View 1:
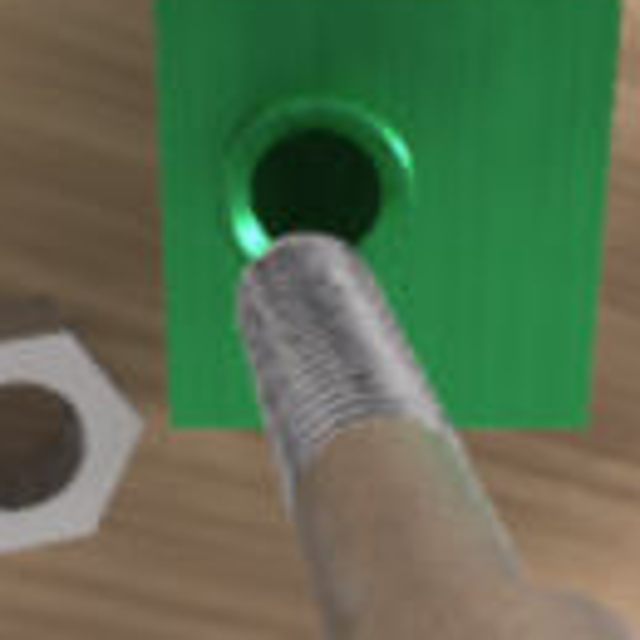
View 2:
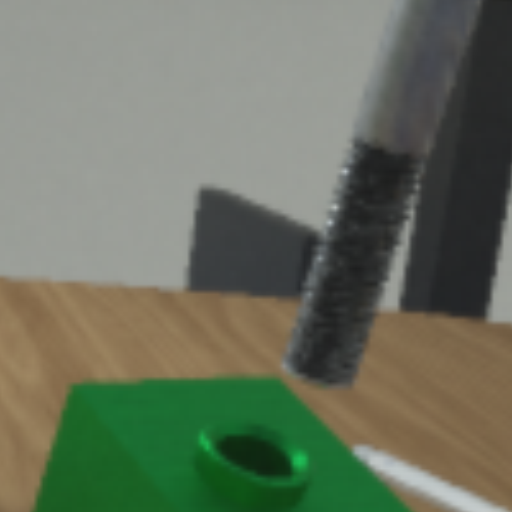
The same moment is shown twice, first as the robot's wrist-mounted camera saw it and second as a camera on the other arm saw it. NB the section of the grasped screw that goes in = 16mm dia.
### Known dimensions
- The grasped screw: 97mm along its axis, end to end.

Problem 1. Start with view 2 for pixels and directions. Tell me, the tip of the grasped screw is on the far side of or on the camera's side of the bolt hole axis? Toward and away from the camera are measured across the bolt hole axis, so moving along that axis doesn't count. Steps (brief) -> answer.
View 2: tip at [317, 374], bolt hole at [259, 449]
View 1: tip at [304, 297], bolt hole at [315, 200]
Let g be the gap along the axis, d the offset away from view 2's camera, and s the offset to the right in view 2
s ≈ 5.1 mm
In view 2 it looks 18.6 mm out along the axis: 0.88 g + 0.48 d = 18.6
In view 1 it looks -1.6 mm across the axis (right is positive): 0.68 d - 0.74 s = -1.6
Solving: g = 19.4 mm, d = 3.2 mm
=> far side
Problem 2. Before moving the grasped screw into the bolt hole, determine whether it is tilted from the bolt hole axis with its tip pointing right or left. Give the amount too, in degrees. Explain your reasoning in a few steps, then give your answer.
Tip at [317, 374]
50 mm back along its center line: [390, 142]
If it were straight, that would be at [411, 156]
The difference has a component of 23.8 px left
At about 5.28 px/mm, that's 23.8 / 5.28 = 4.5 mm
Its tail end leans asin(4.5 / 50) = 5° that way, so its tip points right
=> 5 degrees right
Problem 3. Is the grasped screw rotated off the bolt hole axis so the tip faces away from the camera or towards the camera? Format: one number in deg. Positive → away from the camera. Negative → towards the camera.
-6
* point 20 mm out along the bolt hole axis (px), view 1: [317, 249]
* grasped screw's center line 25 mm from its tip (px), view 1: [337, 383]
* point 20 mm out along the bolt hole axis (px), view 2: [292, 368]
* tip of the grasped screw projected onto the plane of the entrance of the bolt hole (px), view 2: [285, 452]
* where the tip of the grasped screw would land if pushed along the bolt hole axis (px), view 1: [304, 245]
